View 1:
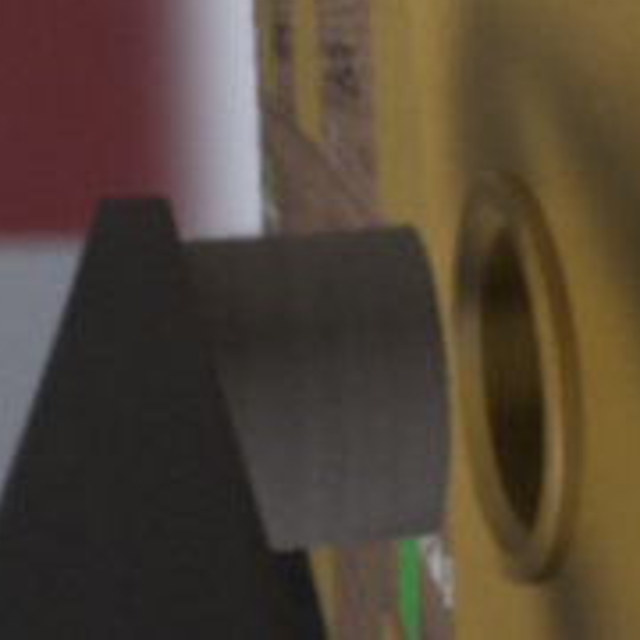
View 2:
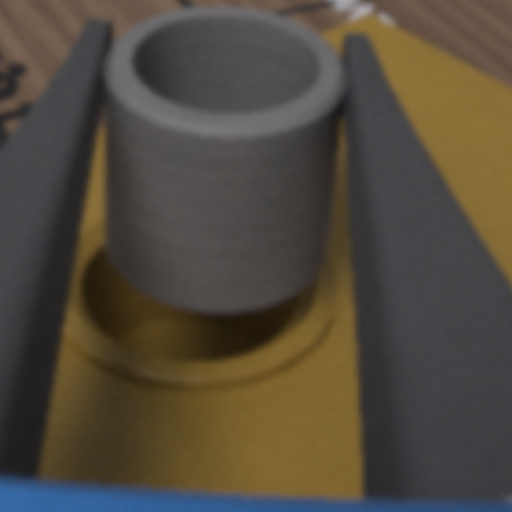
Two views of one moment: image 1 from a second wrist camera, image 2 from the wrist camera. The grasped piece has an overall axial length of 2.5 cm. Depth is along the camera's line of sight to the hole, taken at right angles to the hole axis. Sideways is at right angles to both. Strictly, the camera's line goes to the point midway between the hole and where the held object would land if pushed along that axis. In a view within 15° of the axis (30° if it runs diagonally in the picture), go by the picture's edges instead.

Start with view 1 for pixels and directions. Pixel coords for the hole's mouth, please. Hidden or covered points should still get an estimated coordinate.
(494, 381)

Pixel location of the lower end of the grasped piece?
(417, 379)

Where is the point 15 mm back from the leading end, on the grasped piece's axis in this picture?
(233, 394)

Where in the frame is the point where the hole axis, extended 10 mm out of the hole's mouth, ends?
(378, 394)

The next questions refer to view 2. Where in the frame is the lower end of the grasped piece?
(216, 238)

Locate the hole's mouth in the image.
(191, 274)

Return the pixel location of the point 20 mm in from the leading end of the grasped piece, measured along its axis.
(224, 97)

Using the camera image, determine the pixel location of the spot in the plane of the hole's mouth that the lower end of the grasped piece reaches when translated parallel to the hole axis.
(213, 283)

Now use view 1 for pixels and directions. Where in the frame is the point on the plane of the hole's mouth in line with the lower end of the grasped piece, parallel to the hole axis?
(502, 369)

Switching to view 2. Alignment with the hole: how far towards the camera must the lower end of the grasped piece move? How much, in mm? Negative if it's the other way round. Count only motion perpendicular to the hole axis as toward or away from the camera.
-1.4

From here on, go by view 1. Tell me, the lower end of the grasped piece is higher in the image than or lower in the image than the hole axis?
Higher

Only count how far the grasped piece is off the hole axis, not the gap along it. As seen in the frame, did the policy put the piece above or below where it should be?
Above
